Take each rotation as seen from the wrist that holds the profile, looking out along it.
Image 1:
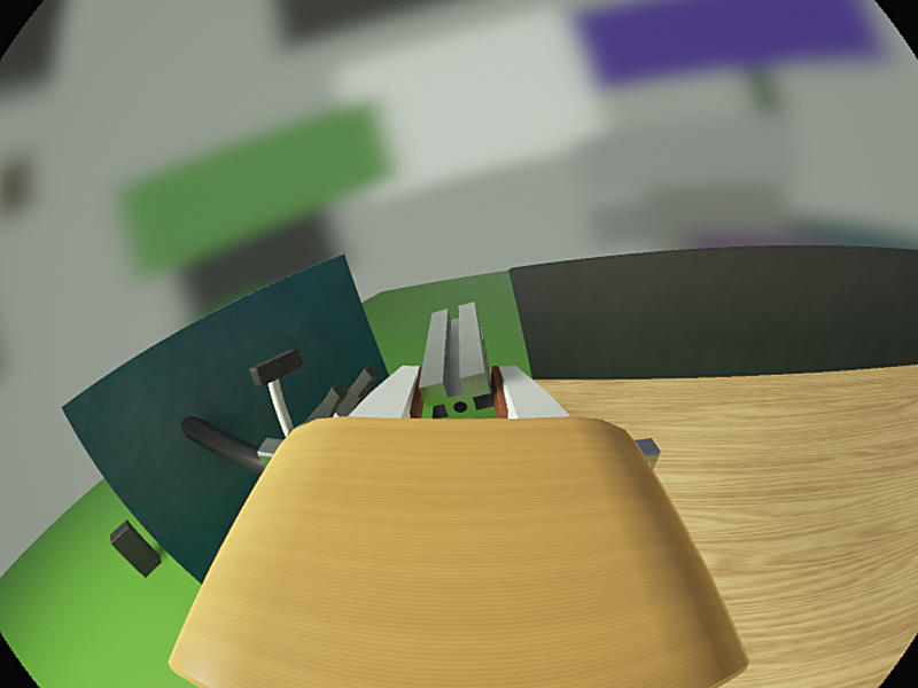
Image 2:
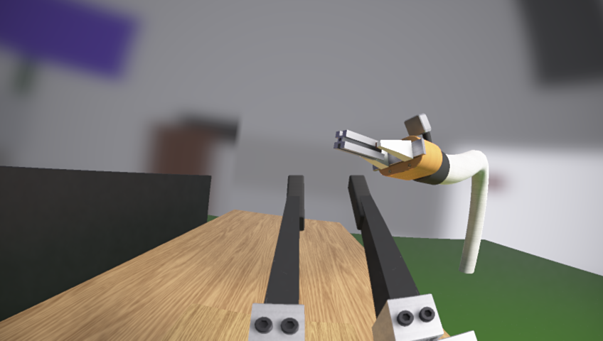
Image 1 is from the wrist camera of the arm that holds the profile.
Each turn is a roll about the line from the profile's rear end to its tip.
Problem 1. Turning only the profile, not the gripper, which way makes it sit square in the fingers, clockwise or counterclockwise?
Clockwise
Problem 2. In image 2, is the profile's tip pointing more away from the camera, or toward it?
Toward
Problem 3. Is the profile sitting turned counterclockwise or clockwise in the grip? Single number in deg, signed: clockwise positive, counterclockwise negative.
-15
